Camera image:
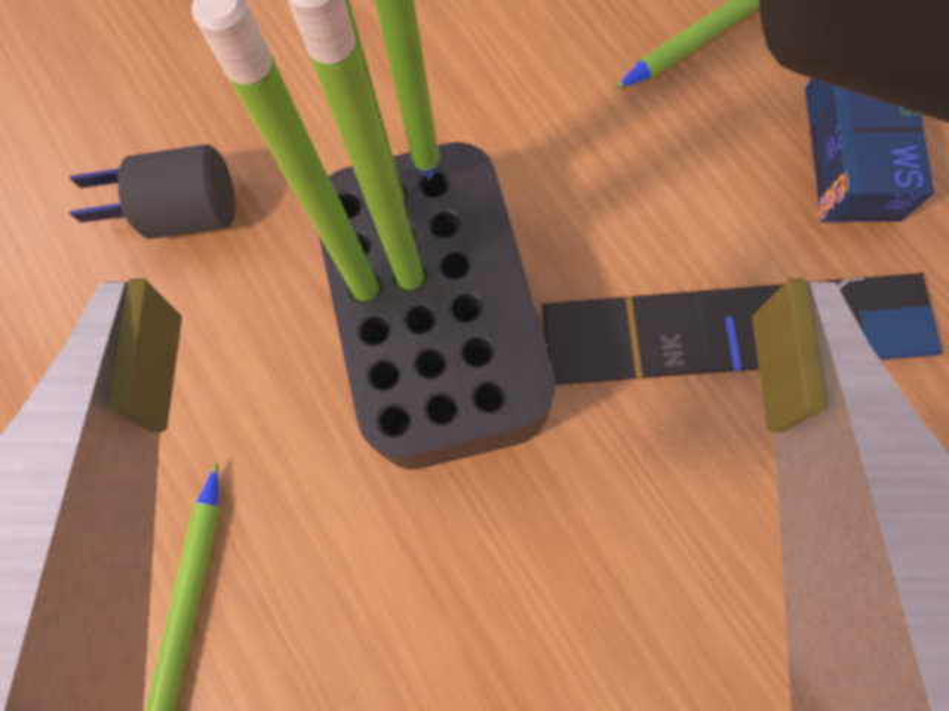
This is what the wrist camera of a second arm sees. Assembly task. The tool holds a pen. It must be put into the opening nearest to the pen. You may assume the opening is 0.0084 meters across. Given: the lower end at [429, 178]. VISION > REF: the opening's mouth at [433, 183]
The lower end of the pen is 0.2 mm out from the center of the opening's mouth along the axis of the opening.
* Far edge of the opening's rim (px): [431, 171]
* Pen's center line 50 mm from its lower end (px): [410, 80]
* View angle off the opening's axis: 29°
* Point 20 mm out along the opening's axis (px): [427, 147]
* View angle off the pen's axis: 27°
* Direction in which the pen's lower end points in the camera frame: [0.04, 0.22, 0.97]
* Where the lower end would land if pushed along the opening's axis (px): [429, 179]
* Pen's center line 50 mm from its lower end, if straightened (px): [408, 72]
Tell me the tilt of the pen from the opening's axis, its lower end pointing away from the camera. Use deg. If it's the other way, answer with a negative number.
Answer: +2
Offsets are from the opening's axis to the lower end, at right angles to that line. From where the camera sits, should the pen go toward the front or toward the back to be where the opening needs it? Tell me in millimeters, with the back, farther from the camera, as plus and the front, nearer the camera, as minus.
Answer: -2 mm
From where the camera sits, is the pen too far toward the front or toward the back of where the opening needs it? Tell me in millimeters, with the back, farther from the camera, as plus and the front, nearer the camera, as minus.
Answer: +2 mm
